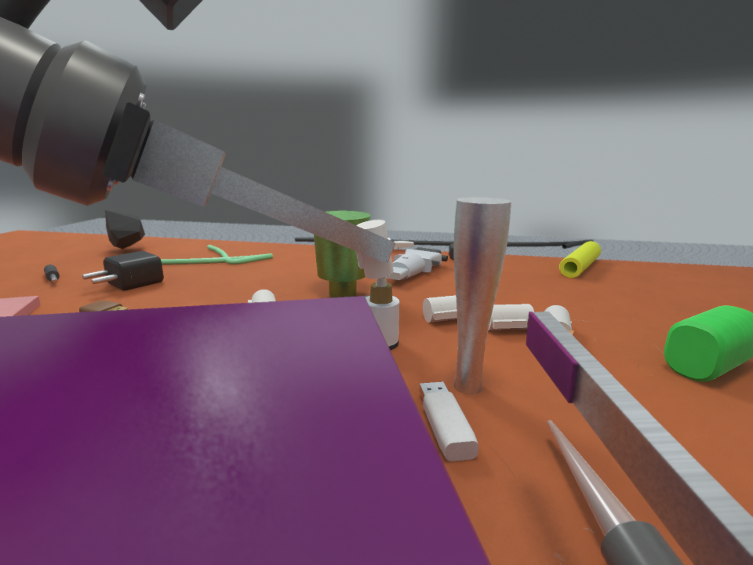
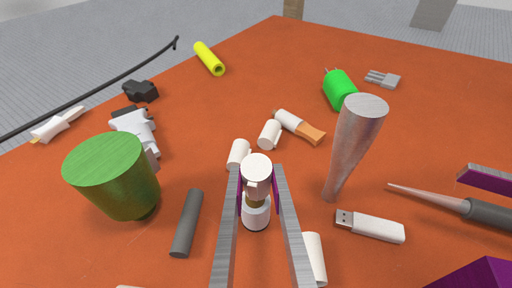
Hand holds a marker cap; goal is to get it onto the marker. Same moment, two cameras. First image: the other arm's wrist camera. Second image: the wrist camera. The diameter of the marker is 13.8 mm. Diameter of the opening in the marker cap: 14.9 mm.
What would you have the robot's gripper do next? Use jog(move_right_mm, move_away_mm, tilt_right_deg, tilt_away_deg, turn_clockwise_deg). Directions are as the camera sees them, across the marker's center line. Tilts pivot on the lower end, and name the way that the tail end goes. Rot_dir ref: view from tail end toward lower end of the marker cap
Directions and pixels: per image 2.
jog(-1.7, 2.2, 1, 11, 0)
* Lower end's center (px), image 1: (379, 273)
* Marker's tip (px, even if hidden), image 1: (381, 274)
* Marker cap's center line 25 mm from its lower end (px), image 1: (371, 231)
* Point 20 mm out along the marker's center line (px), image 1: (381, 241)
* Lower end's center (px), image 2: (257, 187)
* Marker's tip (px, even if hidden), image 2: (254, 186)
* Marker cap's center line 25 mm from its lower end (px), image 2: (256, 170)
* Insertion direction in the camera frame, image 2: [0.02, 0.70, 0.72]
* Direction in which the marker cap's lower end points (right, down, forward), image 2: [0.02, 0.54, 0.84]
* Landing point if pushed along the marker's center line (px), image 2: (257, 189)
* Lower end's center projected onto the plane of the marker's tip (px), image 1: (379, 276)

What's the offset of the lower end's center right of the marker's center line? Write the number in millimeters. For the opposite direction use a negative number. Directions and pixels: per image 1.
-1.2

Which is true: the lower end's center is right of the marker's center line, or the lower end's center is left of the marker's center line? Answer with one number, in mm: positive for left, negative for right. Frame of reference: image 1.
+1.2
